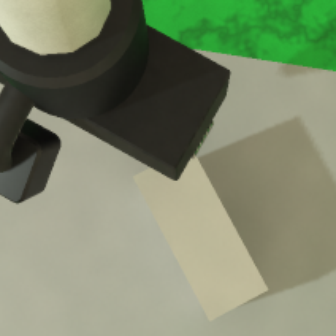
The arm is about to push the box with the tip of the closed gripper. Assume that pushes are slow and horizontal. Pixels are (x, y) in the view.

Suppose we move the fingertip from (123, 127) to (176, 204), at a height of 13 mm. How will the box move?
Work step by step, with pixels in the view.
In the view, it goes mostly down.
The center of mass is at (199, 235).
The push's line passes through the center of mass.
Pushing down, through the center of mass, slides it with almost no turn.
Answer: It slides along with almost no turn.
